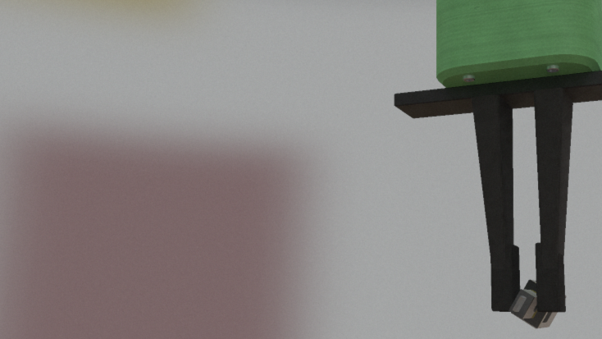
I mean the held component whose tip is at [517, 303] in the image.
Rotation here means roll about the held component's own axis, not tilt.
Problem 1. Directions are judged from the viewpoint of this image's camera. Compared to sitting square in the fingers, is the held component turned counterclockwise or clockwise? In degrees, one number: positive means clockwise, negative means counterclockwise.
31.6
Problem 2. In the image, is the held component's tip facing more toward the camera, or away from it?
Toward
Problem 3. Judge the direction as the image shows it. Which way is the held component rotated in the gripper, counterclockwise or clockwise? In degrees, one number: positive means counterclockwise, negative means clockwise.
-31.6
